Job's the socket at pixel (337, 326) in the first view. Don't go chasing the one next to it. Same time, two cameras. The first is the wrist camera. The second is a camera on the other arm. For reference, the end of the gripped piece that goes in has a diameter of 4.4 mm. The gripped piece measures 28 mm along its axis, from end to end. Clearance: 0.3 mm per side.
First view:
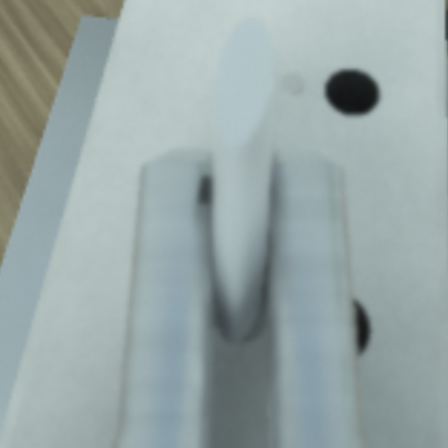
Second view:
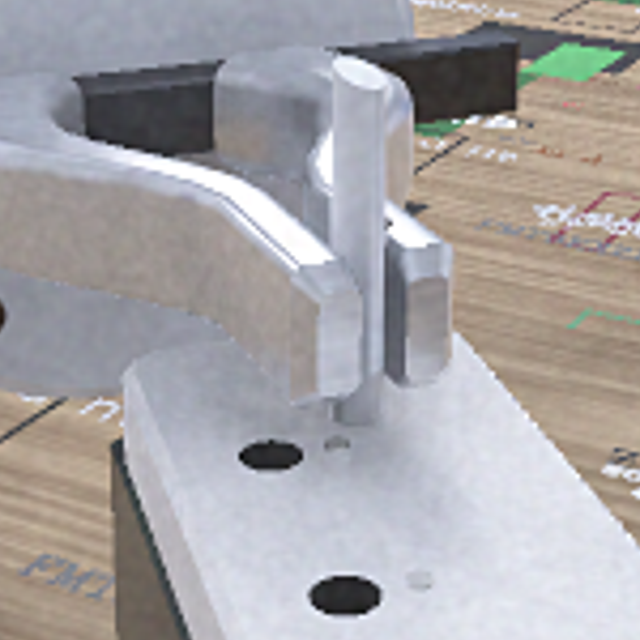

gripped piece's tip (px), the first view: [240, 312]
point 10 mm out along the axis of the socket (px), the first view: [346, 260]
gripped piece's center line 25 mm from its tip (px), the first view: [243, 113]
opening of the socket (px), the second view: [271, 455]
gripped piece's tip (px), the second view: [355, 414]
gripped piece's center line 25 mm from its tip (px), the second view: [359, 115]
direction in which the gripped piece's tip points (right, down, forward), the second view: [-0.03, 0.95, 0.31]
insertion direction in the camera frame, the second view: [-0.03, 0.95, 0.31]
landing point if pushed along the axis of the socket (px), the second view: [355, 438]
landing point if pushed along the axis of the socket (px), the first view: [240, 325]

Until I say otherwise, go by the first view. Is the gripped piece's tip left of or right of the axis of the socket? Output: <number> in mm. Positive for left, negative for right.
+7.2

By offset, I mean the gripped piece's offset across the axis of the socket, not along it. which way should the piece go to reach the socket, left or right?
right

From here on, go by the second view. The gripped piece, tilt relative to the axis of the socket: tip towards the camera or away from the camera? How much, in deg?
away, 0.1 deg
